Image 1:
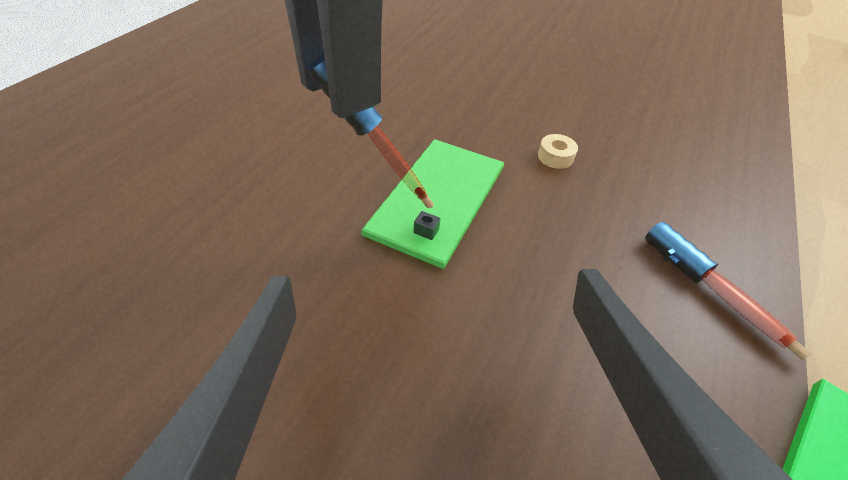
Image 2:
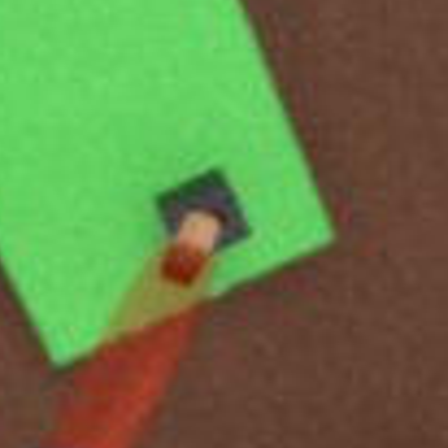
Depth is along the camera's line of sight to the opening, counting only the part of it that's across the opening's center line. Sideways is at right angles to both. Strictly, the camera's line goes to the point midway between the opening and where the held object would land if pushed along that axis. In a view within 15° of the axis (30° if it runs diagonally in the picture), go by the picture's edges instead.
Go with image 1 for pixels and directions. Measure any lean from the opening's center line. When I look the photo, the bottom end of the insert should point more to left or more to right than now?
left

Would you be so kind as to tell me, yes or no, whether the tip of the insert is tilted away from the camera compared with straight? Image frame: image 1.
No

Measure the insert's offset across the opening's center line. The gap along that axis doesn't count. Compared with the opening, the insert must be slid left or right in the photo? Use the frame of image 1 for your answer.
Left

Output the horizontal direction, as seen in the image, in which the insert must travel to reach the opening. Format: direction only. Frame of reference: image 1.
left

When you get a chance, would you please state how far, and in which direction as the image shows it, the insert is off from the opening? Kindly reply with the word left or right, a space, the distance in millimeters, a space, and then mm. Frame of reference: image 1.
right 0.6 mm

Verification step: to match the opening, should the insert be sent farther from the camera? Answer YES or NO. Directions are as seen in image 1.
NO

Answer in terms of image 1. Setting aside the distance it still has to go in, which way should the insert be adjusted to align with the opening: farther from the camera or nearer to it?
Nearer

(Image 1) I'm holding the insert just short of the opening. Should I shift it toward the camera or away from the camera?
I should shift it toward the camera.

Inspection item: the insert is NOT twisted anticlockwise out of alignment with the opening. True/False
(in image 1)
True

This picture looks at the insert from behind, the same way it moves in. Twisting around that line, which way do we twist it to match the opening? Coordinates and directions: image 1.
Counterclockwise.
